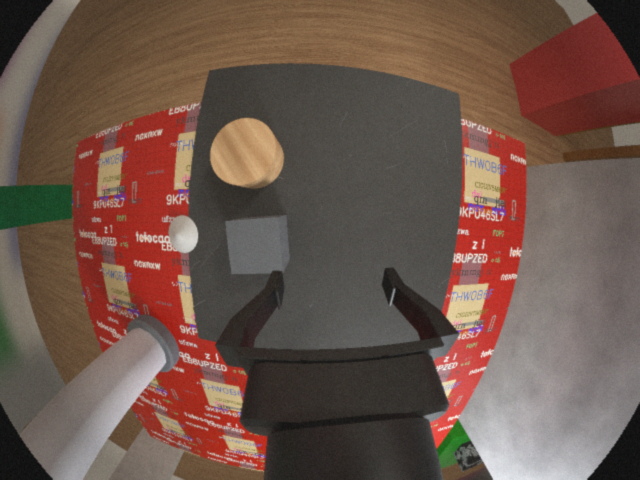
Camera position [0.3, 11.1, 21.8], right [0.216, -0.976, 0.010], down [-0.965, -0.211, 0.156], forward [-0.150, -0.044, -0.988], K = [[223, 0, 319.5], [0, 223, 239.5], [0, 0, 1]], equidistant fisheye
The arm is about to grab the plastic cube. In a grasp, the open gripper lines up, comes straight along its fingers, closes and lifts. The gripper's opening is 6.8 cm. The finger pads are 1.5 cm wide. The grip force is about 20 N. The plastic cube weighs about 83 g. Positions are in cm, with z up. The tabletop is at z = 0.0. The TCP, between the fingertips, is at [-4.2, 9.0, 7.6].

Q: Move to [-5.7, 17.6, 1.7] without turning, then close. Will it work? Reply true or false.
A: false

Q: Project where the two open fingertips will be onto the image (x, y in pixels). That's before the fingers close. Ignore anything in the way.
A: [208, 253] and [272, 253]

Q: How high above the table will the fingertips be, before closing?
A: 1.7 cm

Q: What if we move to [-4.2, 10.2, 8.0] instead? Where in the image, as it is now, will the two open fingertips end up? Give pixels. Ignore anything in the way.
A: [263, 277] and [366, 275]

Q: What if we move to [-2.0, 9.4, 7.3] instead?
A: [283, 246] and [384, 244]

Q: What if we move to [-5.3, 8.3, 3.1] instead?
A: [296, 276] and [372, 274]

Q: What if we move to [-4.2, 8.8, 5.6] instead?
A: [289, 271] and [378, 269]
